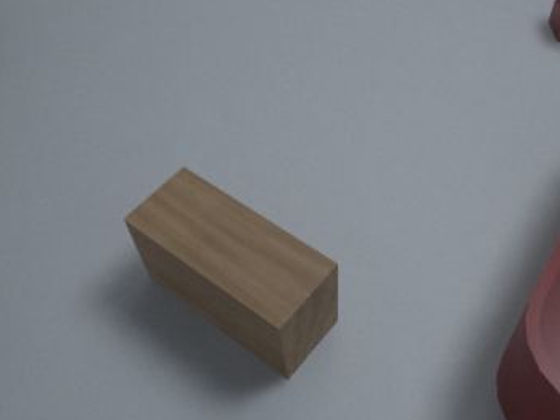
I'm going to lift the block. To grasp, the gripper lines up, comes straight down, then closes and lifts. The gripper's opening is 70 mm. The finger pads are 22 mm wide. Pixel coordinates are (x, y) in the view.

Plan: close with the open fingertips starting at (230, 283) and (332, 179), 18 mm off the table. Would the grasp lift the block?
No.
